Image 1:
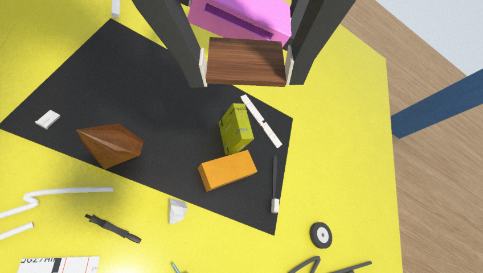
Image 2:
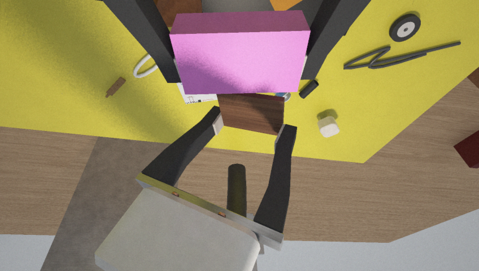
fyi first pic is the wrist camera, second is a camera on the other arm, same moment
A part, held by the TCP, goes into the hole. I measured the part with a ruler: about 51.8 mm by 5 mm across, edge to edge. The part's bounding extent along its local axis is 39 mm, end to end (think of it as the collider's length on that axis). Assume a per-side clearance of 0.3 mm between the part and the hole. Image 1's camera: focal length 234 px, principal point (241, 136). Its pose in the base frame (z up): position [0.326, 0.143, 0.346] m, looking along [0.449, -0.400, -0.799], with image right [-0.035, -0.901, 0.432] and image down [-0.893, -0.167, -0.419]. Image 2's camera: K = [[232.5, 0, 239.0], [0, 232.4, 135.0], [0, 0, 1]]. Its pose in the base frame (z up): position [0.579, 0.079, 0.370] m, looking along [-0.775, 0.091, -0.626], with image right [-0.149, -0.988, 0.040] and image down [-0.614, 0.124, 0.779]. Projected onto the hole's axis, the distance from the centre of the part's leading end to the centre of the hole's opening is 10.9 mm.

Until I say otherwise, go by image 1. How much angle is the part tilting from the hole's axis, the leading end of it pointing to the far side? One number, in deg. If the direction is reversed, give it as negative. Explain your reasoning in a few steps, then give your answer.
Leading end at (245, 41)
30 mm back along its center line: (246, 72)
If it were straight, that would be at (242, 71)
The difference has a component of 0.8 px to the far side
At about 1.12 px/mm, that's 0.8 / 1.12 = 0.7 mm
Its rear end leans asin(0.7 / 30) = 1° that way, so its leading end points to the near side
Final answer: -1

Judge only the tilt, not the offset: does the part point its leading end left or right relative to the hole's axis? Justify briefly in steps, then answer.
Leading end at (245, 41)
30 mm back along its center line: (246, 72)
If it were straight, that would be at (242, 71)
The difference has a component of 3.7 px right
At about 1.51 px/mm, that's 3.7 / 1.51 = 2.5 mm
Its rear end leans asin(2.5 / 30) = 5° that way, so its leading end points left
Final answer: left

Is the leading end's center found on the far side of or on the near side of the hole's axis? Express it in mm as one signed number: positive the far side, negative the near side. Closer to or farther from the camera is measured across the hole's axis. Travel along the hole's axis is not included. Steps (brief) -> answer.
Image 1: leading end at (245, 41), hole at (240, 23)
Image 2: leading end at (249, 94), hole at (238, 87)
Let g be the gap along the axis, d the offset away from image 1's camera, and s the offset to the right in image 1
s ≈ 5.5 mm
In image 1 it looks 11.7 mm out along the axis: 0.56 g + 0.83 d - 0.02 s = 11.7
In image 2 it looks 5.6 mm out along the axis: 0.78 g - 0.59 d + 0.21 s = 5.6
Solving: g = 10.9 mm, d = 6.9 mm
Final answer: 6.9

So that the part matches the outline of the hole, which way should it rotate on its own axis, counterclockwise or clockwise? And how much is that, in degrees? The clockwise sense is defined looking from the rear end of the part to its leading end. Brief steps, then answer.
Across its leading end, its midline runs from (209, 39) to (280, 44)
Matched to the hole, that would run from (211, 29) to (276, 53)
So it's rolled about 20° counterclockwise
Final answer: 20 degrees clockwise

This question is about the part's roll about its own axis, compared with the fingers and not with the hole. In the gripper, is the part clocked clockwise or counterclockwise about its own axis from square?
clockwise

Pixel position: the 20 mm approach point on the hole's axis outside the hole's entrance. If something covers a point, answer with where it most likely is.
(237, 40)

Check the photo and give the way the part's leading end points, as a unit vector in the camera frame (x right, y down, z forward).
[-0.01, -0.88, 0.48]

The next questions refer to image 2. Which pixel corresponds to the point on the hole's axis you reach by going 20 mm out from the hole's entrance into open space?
(239, 108)

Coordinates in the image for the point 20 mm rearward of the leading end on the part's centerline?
(251, 113)

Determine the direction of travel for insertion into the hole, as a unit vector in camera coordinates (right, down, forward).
[-0.02, -0.64, -0.77]

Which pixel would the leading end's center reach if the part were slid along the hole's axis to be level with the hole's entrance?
(249, 82)

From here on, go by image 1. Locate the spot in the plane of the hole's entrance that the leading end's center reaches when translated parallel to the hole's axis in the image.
(246, 32)

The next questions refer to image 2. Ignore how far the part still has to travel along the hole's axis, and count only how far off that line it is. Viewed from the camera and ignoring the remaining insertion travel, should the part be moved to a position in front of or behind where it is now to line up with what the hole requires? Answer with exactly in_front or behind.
in_front

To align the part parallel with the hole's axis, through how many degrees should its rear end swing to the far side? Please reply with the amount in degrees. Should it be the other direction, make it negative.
0
